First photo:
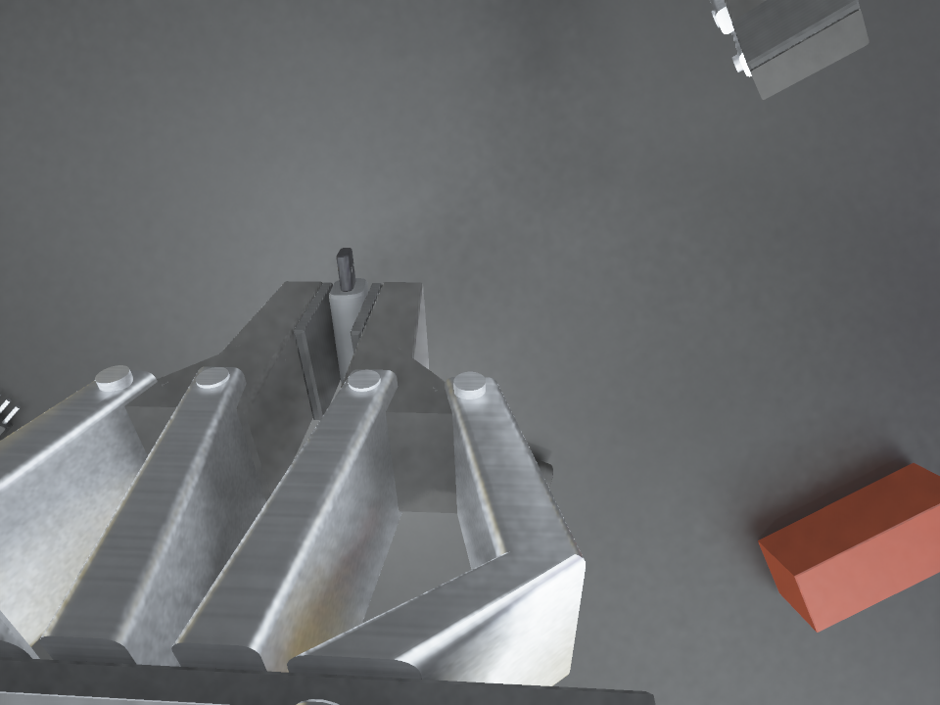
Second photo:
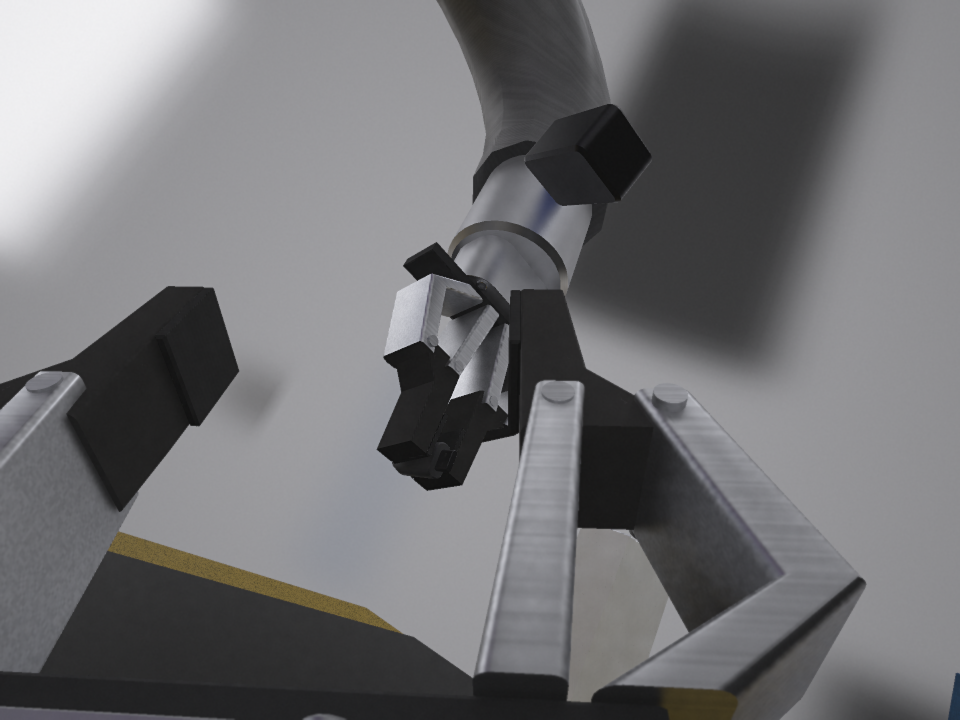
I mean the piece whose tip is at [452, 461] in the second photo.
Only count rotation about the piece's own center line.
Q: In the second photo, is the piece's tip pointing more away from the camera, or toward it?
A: toward
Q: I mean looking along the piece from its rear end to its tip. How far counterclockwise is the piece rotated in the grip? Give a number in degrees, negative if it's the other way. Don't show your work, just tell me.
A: -10
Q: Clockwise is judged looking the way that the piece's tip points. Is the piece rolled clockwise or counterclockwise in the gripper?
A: clockwise
